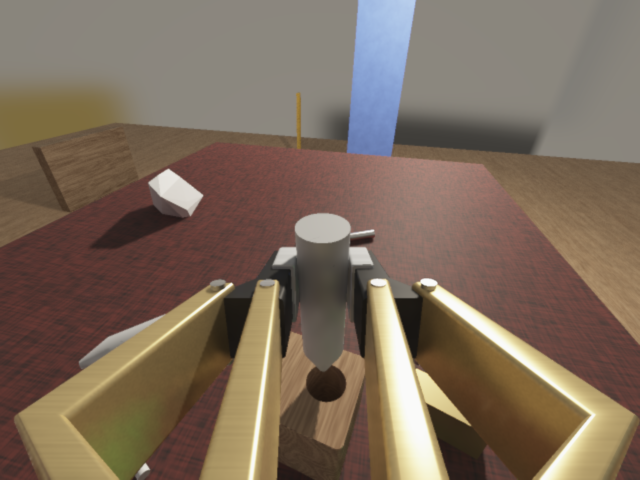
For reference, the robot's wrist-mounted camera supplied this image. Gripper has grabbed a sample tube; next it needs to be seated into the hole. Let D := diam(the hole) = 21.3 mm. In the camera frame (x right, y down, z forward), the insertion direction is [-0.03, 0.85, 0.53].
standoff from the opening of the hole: 3 mm
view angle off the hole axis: 32 degrees
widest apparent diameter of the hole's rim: 41 px
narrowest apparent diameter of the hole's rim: 38 px
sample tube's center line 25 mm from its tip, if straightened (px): [324, 335]
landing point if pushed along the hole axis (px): [323, 370]
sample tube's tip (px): [323, 367]
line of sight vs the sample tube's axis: 32 degrees
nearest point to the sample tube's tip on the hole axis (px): [326, 378]
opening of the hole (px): [326, 382]
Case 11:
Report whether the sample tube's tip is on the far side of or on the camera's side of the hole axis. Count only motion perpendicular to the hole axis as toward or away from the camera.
far side
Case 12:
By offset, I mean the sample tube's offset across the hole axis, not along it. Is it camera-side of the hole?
No.
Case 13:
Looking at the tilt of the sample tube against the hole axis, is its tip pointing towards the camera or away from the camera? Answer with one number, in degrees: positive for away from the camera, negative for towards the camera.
3
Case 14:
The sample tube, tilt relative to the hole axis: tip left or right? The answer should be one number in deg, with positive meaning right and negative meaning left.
2
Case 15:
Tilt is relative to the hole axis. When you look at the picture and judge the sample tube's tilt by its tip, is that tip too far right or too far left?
The tip is too far right.
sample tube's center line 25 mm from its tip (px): [323, 337]
